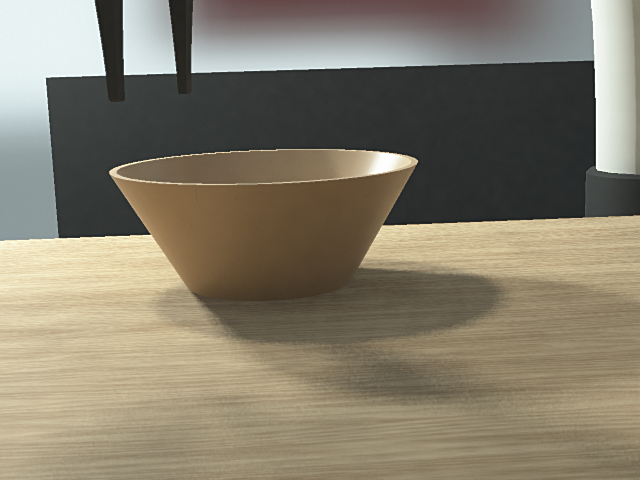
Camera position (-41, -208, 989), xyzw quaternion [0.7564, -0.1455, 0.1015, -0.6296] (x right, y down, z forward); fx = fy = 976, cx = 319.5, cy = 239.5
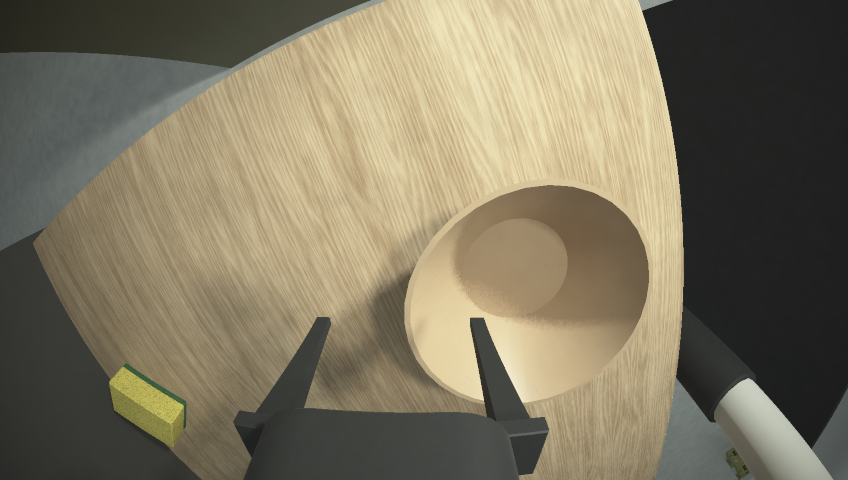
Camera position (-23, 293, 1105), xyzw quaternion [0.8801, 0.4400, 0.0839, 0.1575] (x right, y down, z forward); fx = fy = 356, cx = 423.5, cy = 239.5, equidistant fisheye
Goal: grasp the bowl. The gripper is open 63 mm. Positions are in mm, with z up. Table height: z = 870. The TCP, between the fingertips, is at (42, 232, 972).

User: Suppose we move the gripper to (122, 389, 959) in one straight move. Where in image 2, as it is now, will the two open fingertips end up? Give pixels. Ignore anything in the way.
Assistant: (670, 246) and (739, 245)

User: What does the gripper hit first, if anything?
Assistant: Nothing
